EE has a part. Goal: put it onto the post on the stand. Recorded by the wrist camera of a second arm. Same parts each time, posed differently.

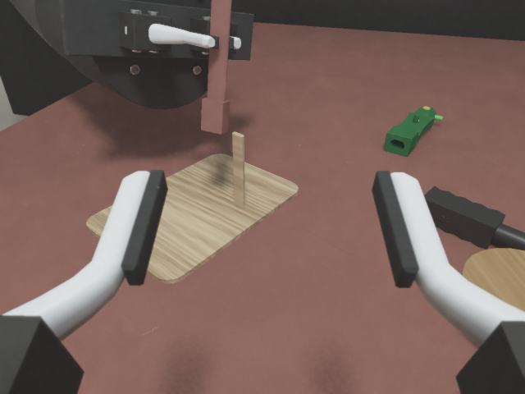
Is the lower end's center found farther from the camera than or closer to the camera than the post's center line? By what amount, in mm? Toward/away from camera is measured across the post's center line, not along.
0.1 mm closer

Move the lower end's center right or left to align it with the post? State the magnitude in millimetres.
10.5 mm right

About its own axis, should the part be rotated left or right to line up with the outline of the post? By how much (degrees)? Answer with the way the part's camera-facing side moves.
14.6° left

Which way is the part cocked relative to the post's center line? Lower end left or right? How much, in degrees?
5.8° left

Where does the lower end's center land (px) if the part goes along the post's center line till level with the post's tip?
[214, 134]

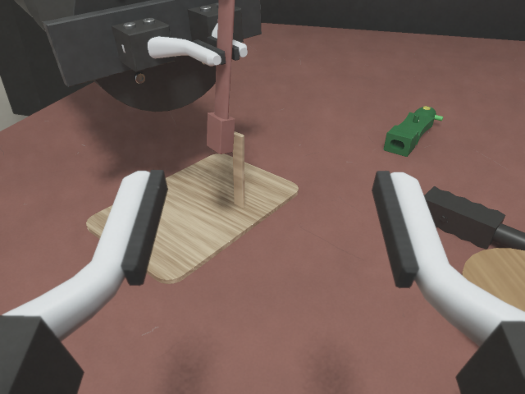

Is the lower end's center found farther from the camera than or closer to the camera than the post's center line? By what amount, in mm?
18.1 mm closer

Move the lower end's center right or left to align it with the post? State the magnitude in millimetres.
8.1 mm right

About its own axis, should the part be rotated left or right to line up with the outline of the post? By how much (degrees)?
13.9° right

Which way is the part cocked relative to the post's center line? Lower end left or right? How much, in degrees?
5.0° left

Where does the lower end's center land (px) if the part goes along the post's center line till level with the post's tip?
[219, 152]

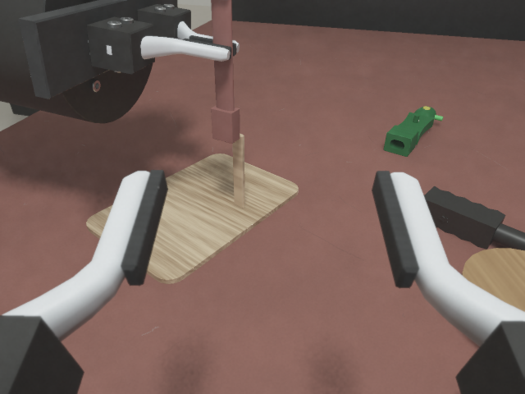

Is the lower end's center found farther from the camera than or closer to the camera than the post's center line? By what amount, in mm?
5.3 mm closer

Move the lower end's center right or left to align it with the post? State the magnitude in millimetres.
5.3 mm right

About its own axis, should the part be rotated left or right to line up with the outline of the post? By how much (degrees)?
9.2° left

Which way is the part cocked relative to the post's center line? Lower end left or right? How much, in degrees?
0.0°

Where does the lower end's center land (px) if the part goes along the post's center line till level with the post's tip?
[226, 138]

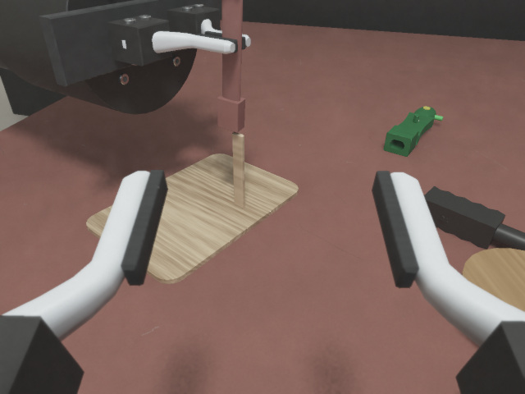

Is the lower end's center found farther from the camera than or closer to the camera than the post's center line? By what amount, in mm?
2.0 mm farther

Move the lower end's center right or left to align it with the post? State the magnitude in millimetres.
3.1 mm right

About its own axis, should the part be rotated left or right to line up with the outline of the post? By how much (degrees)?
11.5° left

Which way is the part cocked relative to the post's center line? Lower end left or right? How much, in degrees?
2.1° left

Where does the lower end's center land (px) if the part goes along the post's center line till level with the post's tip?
[231, 131]
